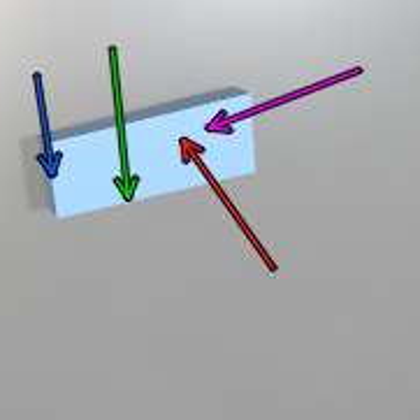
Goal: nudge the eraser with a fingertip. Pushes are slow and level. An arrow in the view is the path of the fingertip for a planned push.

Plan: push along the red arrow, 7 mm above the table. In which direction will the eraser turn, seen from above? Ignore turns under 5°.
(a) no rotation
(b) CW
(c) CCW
c
